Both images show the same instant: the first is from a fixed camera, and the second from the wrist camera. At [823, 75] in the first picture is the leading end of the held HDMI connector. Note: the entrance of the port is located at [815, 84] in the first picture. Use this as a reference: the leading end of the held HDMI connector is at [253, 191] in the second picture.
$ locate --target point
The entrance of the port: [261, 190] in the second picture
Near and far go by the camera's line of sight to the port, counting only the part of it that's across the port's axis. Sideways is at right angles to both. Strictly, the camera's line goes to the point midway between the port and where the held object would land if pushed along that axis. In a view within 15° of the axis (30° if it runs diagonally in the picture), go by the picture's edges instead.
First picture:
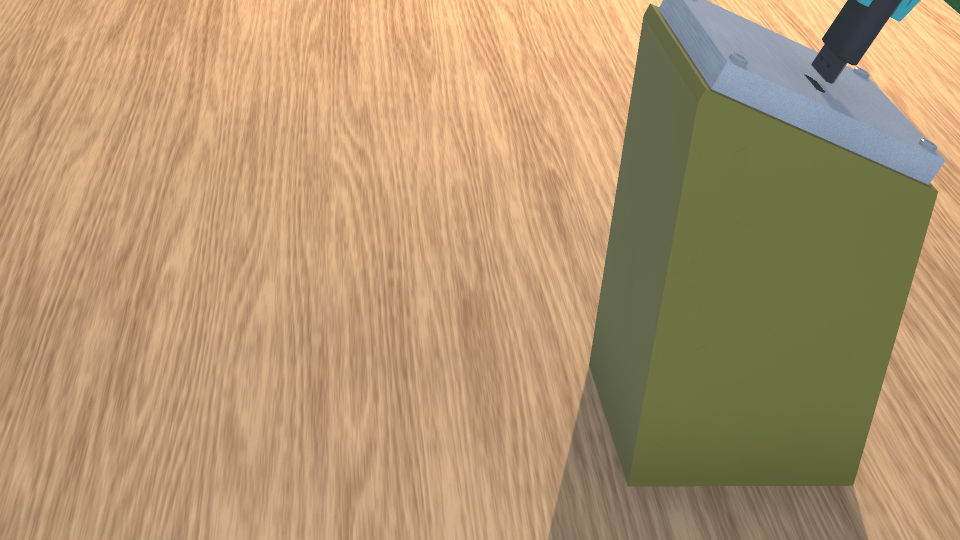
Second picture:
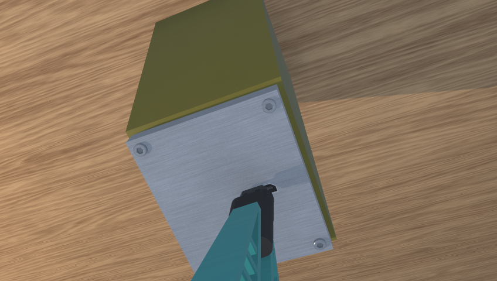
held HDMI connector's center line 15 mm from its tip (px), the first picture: [848, 37]
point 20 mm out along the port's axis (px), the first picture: [847, 32]
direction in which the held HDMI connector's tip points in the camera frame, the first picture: [-0.47, 0.78, 0.41]
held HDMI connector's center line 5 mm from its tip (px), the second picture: [253, 196]
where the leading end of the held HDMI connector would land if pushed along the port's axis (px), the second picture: [254, 188]
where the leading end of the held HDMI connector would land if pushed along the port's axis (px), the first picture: [818, 83]
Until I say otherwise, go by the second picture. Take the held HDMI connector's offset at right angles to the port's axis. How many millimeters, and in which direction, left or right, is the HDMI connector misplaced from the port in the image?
4 mm, left
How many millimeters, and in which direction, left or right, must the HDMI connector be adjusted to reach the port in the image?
4 mm, right
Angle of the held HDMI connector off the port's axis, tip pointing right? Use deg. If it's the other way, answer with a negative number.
+1
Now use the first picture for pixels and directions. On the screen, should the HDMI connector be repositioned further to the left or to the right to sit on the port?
It should be repositioned further to the left.
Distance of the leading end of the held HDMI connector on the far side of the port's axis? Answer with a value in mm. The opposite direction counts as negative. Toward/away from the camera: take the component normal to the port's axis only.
+4
